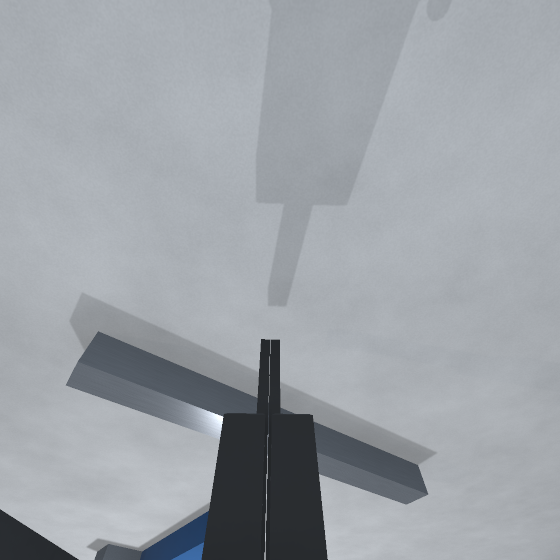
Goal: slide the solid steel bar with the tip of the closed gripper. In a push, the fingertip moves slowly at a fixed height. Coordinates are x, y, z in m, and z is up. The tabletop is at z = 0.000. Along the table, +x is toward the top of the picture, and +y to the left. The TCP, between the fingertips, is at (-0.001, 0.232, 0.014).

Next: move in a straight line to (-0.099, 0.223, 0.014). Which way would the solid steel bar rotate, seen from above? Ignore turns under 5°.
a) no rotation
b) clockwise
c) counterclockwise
a

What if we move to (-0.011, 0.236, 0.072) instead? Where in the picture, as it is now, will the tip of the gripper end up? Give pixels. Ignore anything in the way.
(254, 504)

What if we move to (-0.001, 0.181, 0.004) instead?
(376, 331)

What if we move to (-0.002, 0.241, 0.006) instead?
(250, 336)
